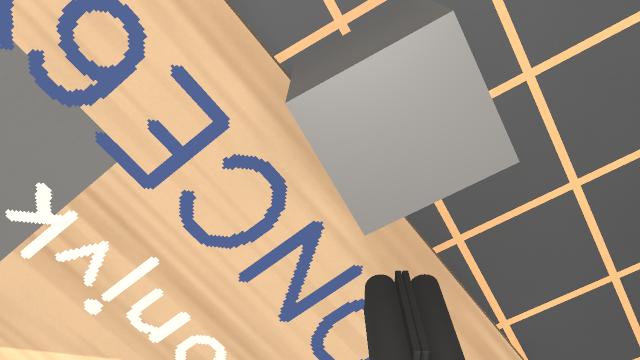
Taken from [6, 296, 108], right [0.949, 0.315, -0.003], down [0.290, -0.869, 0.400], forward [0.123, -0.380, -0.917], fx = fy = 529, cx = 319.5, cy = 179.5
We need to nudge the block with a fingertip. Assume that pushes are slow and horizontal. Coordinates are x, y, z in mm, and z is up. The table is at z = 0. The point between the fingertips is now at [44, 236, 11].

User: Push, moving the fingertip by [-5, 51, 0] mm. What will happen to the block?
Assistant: It slides, and turns counterclockwise by about 40° (seen from above).

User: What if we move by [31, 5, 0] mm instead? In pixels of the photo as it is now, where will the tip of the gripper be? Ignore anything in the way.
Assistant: [537, 314]
